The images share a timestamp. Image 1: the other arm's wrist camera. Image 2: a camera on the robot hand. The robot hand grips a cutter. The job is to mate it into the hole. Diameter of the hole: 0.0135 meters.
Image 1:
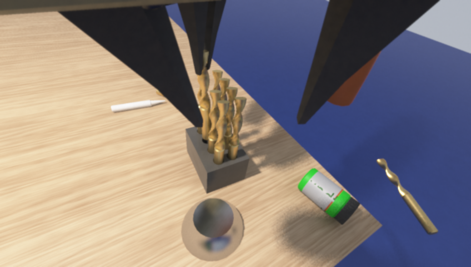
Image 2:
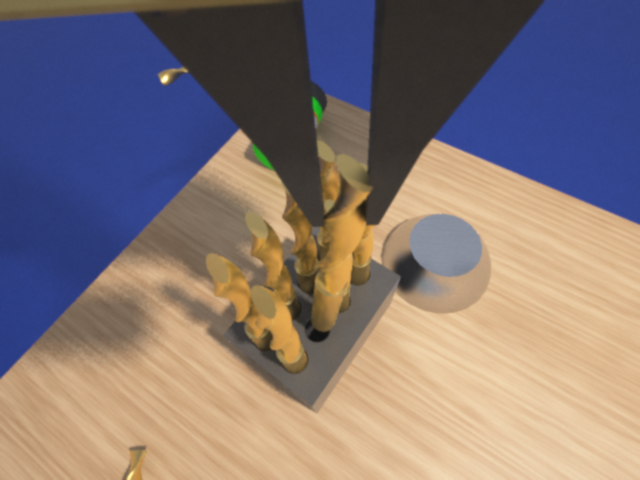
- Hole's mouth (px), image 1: (207, 139)
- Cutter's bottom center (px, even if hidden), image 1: (207, 136)
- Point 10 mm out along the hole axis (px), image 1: (207, 134)
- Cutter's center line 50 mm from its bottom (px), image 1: (205, 109)
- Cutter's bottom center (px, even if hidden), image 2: (323, 319)
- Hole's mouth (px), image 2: (317, 329)
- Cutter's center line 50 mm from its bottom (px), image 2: (330, 284)
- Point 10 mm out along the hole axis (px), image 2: (316, 323)
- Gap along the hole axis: 10.1 mm
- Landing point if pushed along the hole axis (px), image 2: (323, 325)
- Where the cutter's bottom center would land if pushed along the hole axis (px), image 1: (206, 142)

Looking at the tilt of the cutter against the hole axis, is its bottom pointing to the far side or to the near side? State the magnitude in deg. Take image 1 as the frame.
Far side, 5 deg

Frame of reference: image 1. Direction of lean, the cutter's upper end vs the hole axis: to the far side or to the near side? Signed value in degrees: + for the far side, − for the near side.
-5

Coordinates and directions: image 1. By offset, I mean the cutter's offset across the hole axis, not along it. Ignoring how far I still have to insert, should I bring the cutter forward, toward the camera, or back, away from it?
I should bring it back.

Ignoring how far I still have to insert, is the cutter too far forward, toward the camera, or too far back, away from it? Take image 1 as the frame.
It's too far forward.
